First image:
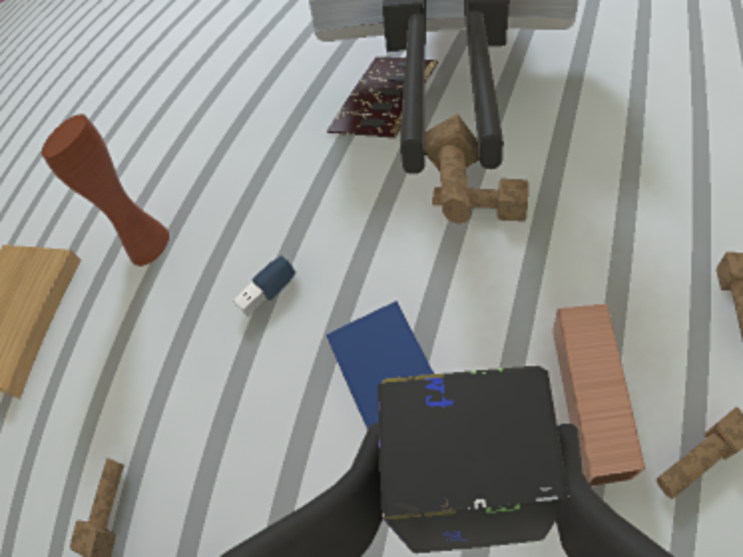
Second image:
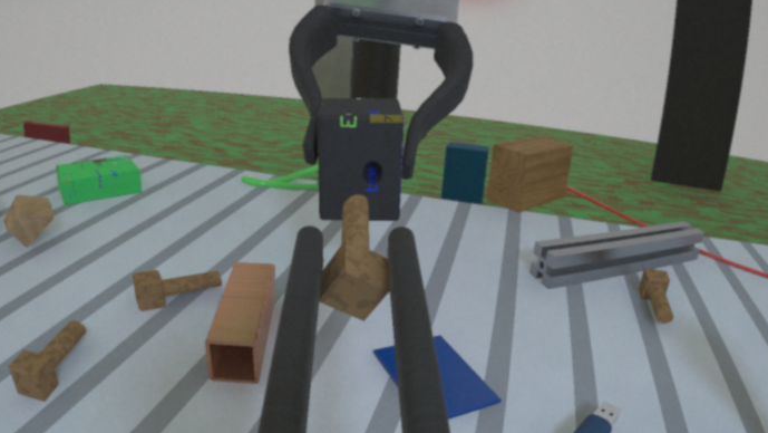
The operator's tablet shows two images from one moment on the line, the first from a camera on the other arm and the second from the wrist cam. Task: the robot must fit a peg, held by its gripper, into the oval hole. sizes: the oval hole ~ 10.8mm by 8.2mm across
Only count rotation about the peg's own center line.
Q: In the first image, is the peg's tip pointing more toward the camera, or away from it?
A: Toward
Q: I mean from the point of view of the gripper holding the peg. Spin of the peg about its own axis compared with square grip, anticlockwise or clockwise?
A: Clockwise
